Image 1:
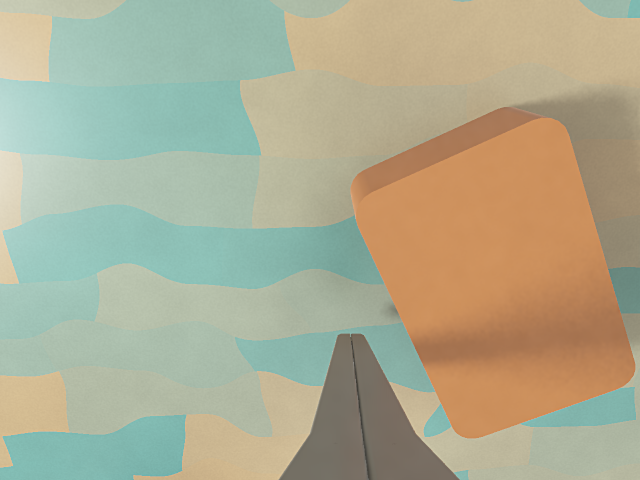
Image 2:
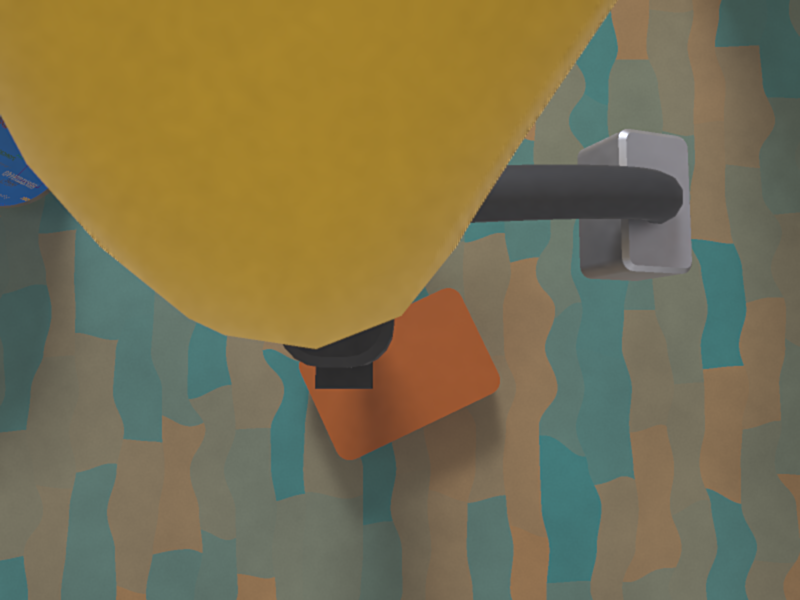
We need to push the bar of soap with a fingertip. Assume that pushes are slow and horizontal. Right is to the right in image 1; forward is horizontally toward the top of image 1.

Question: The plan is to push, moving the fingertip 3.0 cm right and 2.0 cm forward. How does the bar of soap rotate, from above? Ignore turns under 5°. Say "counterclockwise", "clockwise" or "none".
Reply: clockwise
